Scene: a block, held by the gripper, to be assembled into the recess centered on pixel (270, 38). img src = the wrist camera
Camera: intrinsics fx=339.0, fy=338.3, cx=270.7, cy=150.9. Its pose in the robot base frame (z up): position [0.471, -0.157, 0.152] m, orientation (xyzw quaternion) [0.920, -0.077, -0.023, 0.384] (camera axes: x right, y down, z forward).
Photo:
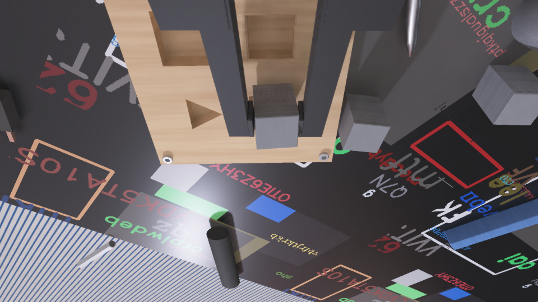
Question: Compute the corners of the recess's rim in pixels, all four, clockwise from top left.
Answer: [246, 16], [295, 15], [293, 59], [248, 60]
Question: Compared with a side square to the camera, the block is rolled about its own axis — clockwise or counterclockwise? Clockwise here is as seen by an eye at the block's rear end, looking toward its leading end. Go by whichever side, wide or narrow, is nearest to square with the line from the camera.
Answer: Clockwise
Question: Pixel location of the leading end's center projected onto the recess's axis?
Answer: [271, 41]
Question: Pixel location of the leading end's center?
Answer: [272, 99]
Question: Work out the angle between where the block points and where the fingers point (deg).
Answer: 68
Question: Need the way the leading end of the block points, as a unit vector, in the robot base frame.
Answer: [-0.07, 0.00, -1.00]
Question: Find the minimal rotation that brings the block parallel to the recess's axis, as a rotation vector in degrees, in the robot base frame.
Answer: [0, -4, 0]
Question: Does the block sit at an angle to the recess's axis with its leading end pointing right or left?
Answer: Left
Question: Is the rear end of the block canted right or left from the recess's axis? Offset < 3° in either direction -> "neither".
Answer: Right
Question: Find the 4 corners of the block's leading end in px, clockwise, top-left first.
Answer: [252, 84], [292, 82], [290, 113], [254, 116]
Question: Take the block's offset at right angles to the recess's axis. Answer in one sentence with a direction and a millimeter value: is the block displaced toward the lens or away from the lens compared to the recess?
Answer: It is displaced 31.2 mm away from the lens.
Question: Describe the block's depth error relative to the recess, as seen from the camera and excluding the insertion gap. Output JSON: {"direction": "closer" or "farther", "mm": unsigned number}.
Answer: {"direction": "farther", "mm": 31.2}
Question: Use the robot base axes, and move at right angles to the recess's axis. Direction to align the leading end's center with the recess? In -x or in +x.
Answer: +x
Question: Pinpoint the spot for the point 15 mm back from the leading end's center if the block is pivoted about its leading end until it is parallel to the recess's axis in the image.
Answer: [273, 119]
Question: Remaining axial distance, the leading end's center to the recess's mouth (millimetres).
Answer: 2.5 mm
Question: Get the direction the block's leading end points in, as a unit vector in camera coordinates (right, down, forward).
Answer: [-0.08, -0.70, 0.71]
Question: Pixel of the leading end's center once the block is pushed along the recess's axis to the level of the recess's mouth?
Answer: [272, 96]
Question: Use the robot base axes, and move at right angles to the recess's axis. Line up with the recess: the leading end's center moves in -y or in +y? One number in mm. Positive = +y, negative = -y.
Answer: 30.9
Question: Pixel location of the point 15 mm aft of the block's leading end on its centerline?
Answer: [275, 118]
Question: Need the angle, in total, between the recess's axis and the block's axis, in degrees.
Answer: 4
